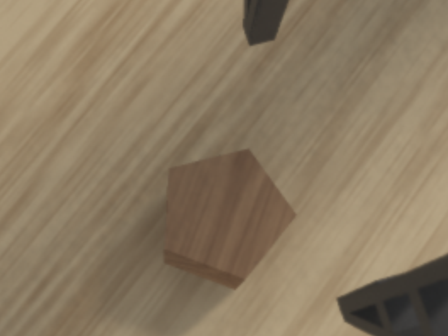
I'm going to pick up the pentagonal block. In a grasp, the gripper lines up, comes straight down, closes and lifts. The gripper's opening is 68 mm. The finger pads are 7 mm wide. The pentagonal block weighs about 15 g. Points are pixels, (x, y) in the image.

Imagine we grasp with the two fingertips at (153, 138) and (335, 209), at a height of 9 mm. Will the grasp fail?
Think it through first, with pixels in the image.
Way in: clear.
The fingers overlap it by 11 mm from their tips.
They only catch its edge, so the first finger pushes it aside.
Answer: Yes
